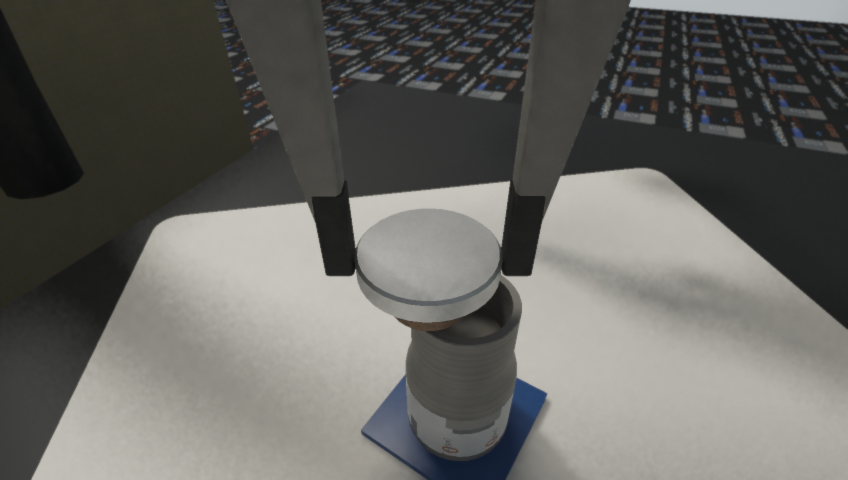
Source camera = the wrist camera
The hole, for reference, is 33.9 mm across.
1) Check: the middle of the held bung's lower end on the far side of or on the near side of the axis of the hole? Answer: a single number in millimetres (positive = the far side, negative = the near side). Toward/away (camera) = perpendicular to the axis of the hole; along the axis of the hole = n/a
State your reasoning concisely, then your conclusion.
Bottom at (428, 299), hole at (465, 300)
Gap along the axis ≈ 2.8 mm
Pushed straight in, it lands at (428, 305)
Its miss has a component of 6.7 px to the near side
Scale that way ≈ 2.07 px/mm
Offset = 6.7 / 2.07 = 3.2 mm
Answer: -3.2
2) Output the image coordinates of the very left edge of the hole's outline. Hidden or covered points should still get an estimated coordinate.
(418, 298)
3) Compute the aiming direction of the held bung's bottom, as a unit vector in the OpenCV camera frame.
[0.01, 0.78, 0.63]
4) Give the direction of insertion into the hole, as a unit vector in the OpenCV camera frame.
[0.01, 0.78, 0.63]
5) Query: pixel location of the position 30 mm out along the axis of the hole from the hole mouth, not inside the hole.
(470, 234)
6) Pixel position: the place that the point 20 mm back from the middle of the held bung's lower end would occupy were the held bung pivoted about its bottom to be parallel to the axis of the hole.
(428, 257)
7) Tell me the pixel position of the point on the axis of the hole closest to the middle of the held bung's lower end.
(466, 295)
